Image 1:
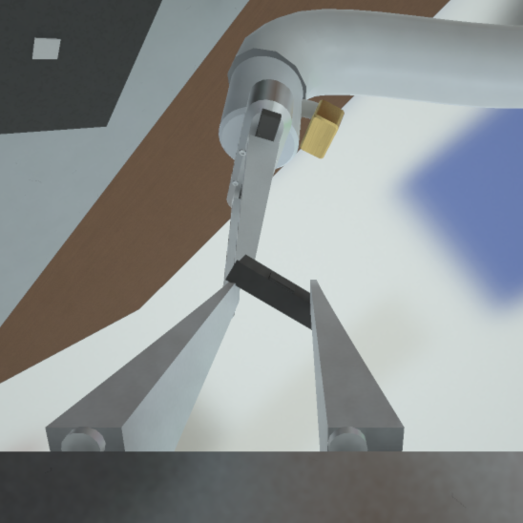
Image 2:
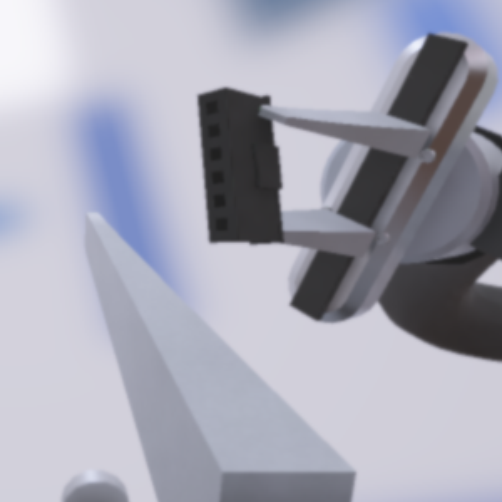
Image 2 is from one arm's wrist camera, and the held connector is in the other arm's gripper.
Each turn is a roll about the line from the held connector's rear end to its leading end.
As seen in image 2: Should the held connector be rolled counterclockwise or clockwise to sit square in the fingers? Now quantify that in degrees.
31.6° clockwise

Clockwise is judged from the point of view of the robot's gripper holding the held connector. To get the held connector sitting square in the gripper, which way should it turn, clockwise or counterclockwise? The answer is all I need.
Counterclockwise
